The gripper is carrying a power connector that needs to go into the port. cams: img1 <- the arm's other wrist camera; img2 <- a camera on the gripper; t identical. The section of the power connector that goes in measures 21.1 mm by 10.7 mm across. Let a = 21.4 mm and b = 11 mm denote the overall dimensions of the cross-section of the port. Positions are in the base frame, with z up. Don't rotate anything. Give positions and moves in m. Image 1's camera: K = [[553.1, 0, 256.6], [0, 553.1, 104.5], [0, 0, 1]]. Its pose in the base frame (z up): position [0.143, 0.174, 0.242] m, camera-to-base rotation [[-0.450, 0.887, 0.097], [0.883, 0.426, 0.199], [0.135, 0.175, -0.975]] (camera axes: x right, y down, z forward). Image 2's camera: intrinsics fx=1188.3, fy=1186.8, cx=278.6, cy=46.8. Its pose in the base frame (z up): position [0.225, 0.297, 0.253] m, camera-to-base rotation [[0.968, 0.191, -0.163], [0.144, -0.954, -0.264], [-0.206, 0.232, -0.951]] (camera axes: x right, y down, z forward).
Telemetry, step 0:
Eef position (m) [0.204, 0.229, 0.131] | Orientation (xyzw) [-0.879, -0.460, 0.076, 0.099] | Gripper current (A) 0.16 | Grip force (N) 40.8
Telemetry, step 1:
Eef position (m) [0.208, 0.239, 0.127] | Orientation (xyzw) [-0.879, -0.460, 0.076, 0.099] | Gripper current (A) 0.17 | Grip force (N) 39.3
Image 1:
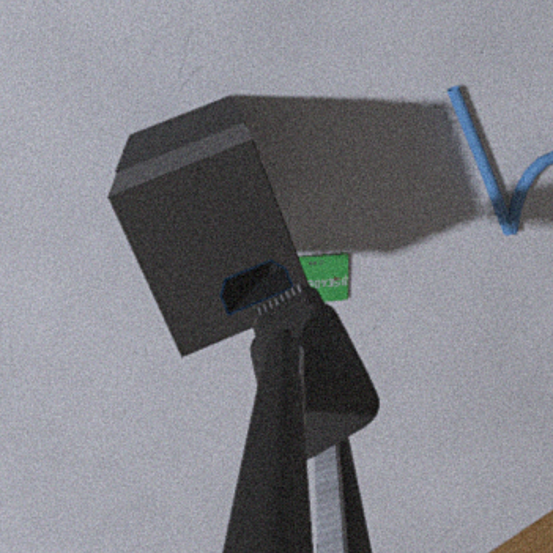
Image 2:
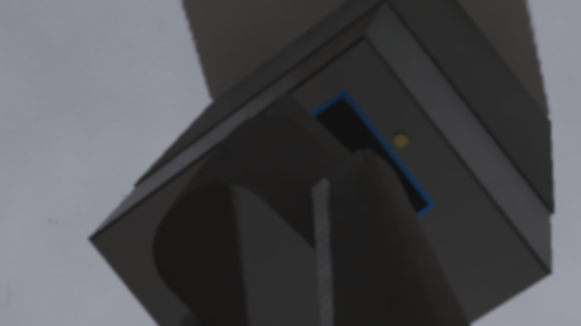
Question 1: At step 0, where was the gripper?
[0.204, 0.229, 0.131]

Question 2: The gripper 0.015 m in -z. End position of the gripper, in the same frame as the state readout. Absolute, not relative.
[0.208, 0.239, 0.112]
